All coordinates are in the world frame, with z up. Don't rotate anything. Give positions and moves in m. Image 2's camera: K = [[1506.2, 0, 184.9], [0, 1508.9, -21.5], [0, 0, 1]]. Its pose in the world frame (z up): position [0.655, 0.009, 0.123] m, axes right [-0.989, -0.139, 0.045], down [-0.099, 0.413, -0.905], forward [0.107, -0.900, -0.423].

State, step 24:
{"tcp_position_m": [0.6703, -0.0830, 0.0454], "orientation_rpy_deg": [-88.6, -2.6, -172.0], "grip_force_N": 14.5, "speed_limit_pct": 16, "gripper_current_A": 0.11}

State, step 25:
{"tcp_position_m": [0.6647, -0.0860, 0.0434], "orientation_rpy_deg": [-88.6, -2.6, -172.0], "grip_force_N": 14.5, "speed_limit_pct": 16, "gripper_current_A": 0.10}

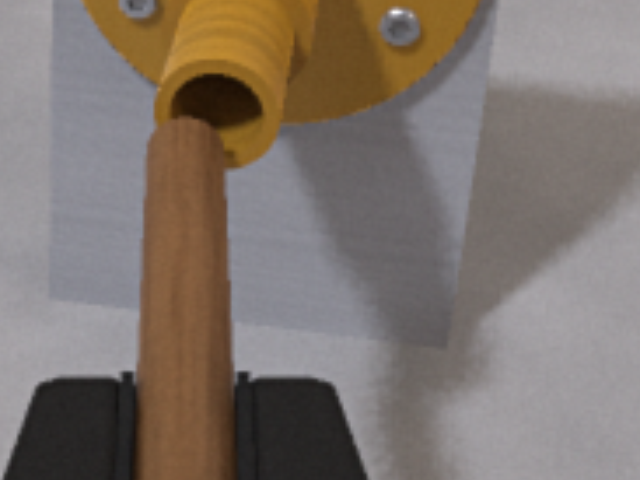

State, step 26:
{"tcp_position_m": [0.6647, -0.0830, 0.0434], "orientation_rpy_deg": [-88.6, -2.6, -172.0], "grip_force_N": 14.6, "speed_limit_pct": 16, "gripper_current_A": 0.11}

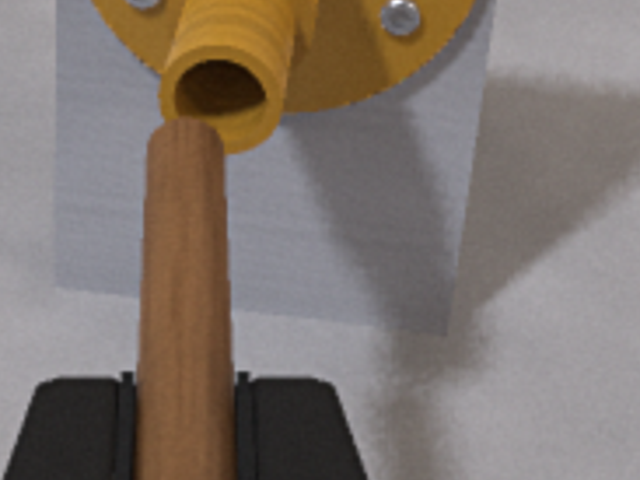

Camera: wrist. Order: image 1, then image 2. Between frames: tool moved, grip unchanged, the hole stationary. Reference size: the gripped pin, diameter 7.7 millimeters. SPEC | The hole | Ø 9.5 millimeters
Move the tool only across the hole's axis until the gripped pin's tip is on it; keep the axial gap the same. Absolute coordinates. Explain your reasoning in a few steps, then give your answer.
Now at [0.6647, -0.0830, 0.0434]
Move by [-0.0028, 0.0000, 0.0032]
x: 0.6647 - 0.0028 = 0.6619
y: -0.0830 + 0.0000 = -0.0830
z: 0.0434 + 0.0032 = 0.0466
Answer: [0.6619, -0.0830, 0.0466]
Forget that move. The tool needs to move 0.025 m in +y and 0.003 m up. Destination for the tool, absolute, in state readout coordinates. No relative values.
[0.6647, -0.0580, 0.0464]
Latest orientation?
[-88.6, -2.6, -172.0]
